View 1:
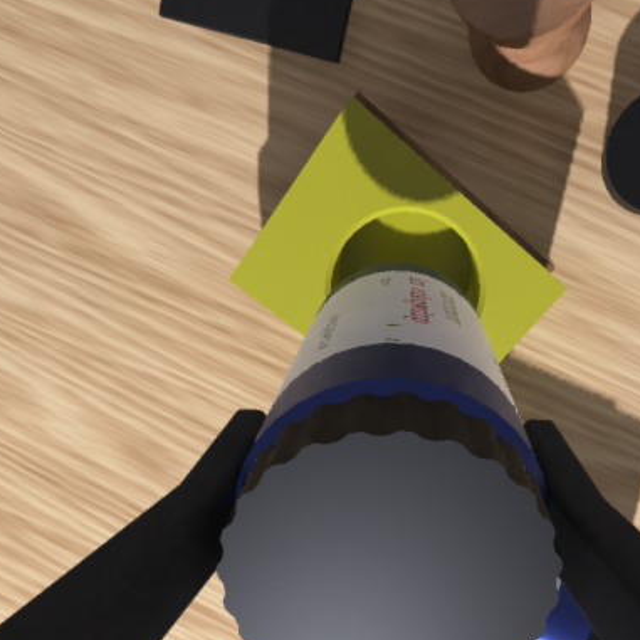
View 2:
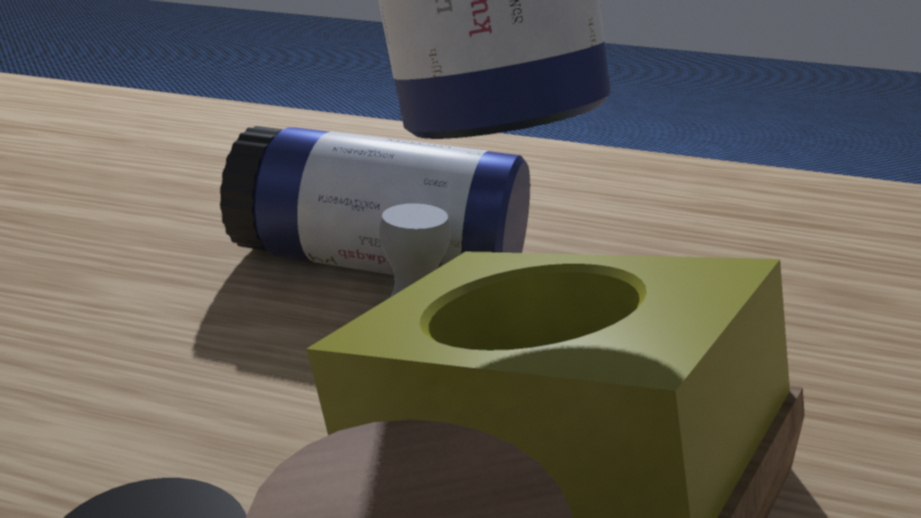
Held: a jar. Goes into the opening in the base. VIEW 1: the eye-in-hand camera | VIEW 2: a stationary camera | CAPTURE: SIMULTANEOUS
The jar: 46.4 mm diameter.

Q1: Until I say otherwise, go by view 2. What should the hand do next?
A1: Move the jar 1 mm left and 6 mm to the near side. Then push it straight in.
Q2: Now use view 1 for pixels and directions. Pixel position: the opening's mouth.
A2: (405, 292)
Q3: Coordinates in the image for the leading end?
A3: (397, 349)
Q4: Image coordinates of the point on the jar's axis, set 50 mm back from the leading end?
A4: (394, 427)
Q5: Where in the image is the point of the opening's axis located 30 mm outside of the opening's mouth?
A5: (405, 315)
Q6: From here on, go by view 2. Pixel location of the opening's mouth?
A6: (531, 302)
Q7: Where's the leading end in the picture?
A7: (507, 117)
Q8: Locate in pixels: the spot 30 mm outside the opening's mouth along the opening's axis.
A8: (510, 176)
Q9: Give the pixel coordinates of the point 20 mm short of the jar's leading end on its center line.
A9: (492, 25)
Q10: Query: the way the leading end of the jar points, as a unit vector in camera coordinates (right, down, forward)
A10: [0.18, 0.94, 0.28]
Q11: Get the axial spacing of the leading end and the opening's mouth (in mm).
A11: 42 mm
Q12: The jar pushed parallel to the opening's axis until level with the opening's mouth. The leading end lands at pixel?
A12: (535, 292)
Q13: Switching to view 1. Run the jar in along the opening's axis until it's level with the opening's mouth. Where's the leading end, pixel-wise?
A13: (398, 310)
